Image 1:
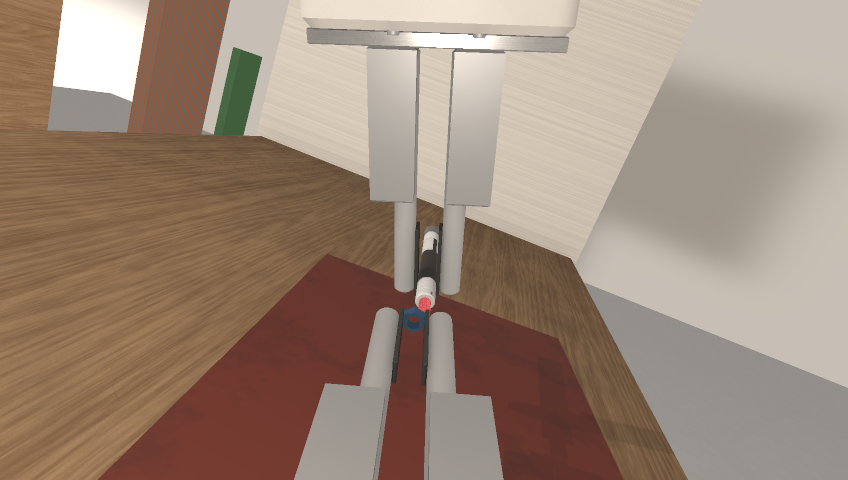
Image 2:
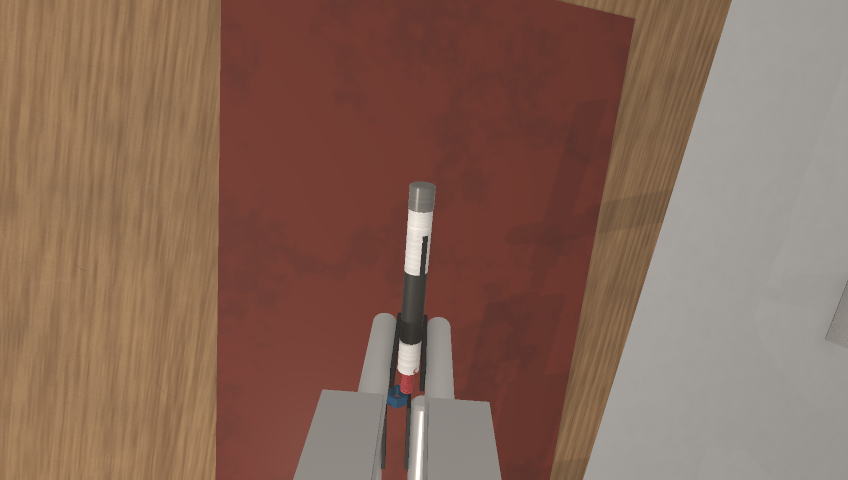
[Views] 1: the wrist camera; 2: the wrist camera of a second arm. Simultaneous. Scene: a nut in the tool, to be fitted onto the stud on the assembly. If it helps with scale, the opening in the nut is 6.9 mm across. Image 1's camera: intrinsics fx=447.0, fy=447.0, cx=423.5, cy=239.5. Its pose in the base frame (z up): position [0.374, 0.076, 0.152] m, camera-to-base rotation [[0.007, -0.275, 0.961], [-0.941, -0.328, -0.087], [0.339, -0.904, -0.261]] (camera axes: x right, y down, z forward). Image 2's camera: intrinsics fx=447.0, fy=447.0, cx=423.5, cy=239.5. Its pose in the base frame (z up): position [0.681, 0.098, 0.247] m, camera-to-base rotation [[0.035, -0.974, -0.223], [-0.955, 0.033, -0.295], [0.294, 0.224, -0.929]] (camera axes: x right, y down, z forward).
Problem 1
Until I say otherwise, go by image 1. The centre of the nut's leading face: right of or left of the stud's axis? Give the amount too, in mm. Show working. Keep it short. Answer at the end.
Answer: Leading end at (414, 316), stud at (423, 315)
Gap along the axis ≈ 1.5 mm
Pushed straight on, it lands at (414, 314)
Its miss has a component of 9.2 px left
Scale that way ≈ 2.14 px/mm
Offset = 9.2 / 2.14 = 4.3 mm
Final answer: left, 4.3 mm
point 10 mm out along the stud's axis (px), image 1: (422, 327)
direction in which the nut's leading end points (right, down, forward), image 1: [0.03, -0.41, 0.91]
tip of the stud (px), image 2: (406, 389)
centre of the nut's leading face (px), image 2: (397, 391)
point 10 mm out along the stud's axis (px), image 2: (405, 406)
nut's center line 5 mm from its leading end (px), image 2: (396, 400)
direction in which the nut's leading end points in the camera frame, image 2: [0.05, -0.93, -0.36]
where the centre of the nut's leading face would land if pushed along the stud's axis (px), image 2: (397, 389)
